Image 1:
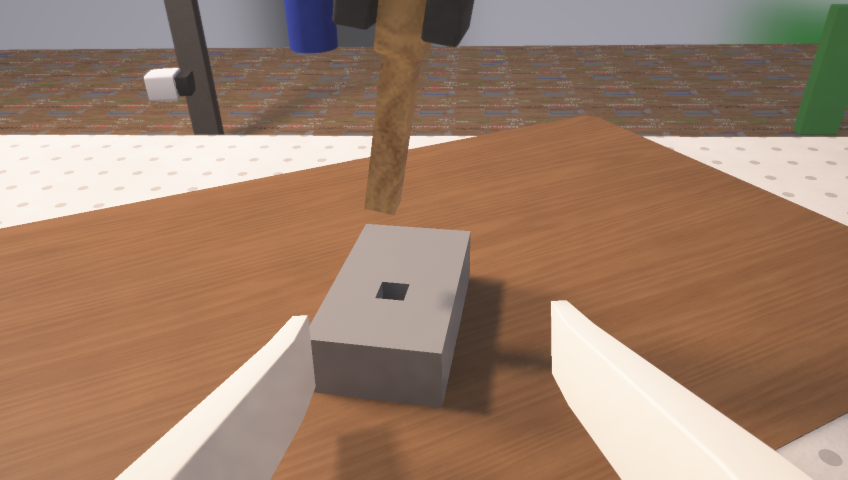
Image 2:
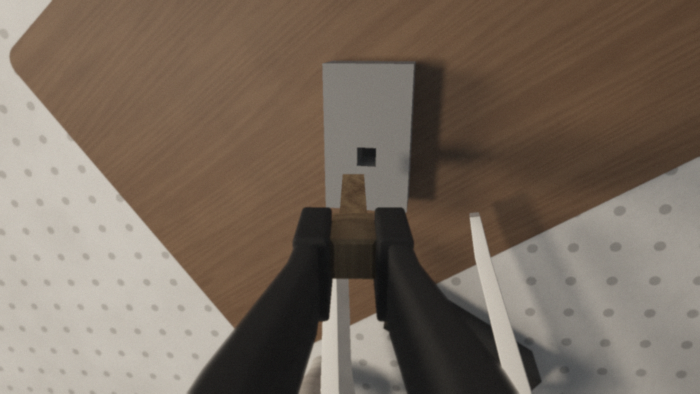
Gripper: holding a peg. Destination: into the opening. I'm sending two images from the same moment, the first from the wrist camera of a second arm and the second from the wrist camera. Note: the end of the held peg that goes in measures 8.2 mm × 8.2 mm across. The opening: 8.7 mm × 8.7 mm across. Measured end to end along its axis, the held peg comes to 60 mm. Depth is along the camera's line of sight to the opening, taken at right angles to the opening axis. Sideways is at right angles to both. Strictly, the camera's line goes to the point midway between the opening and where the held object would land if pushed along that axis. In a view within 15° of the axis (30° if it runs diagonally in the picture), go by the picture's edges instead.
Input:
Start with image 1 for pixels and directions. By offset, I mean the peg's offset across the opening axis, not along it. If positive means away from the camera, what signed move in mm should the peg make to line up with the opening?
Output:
+2.2 mm

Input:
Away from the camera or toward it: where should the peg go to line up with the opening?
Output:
Away from it
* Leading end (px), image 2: x=353, y=184
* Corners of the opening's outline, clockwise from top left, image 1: x=382, y=281, x=409, y=284, x=403, y=300, x=375, y=298
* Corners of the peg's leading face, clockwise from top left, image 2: x=342, y=174, x=364, y=174, x=363, y=194, x=342, y=194
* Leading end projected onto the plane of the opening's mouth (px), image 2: x=364, y=162
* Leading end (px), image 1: x=382, y=205
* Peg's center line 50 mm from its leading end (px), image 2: x=353, y=243
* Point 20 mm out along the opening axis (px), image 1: x=389, y=233
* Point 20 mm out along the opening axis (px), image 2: x=359, y=170
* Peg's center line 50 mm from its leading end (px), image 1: x=407, y=15
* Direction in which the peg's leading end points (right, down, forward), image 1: [-0.15, 0.84, 0.52]

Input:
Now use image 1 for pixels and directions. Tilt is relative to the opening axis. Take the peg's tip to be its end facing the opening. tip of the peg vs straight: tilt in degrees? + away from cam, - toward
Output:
+2°

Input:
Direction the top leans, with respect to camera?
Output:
Toward the camera.
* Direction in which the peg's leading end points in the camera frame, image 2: [0.01, -0.35, 0.94]

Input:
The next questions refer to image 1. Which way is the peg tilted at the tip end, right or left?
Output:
Left

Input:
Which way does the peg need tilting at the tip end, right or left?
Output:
Right
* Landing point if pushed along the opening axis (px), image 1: x=388, y=295
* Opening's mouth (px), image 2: x=366, y=157

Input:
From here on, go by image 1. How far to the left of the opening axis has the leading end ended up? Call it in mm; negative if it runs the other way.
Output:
1.3

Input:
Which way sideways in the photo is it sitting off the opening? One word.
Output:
left
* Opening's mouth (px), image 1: x=392, y=291
